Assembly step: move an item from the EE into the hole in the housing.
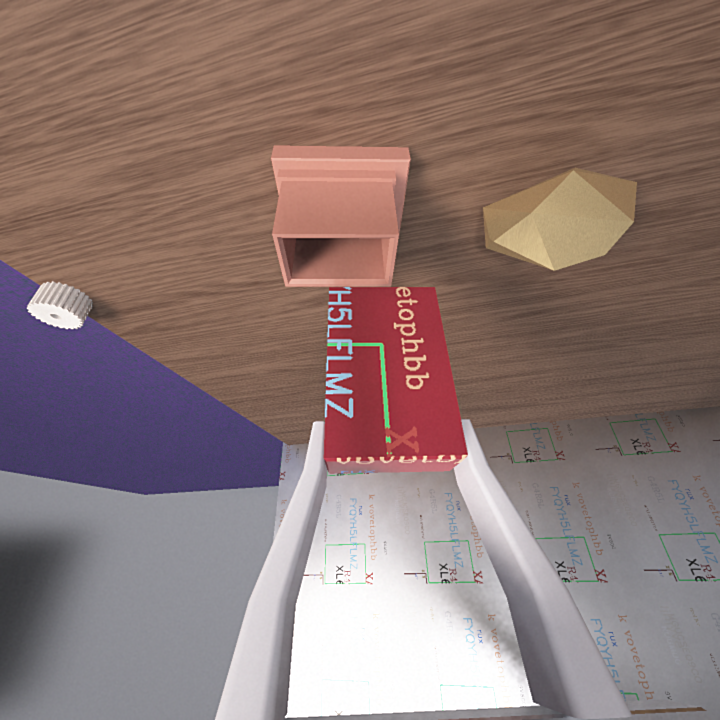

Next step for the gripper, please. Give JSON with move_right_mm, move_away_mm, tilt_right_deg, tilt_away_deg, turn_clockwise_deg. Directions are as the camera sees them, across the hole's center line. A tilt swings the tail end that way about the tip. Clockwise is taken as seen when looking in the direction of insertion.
{"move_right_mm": -21.0, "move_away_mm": 5.2, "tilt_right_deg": 0, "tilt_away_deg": 0, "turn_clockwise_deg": 0}
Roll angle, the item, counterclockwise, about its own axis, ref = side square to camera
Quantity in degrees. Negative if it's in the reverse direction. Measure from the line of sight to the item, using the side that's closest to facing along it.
-7
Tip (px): (380, 301)
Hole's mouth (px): (337, 262)
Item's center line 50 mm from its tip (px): (388, 400)
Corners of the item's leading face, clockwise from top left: (331, 287), (432, 286), (423, 314), (333, 314)
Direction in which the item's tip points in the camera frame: [-0.03, -0.86, 0.51]
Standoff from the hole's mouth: 32 mm
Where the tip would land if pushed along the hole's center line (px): (376, 253)
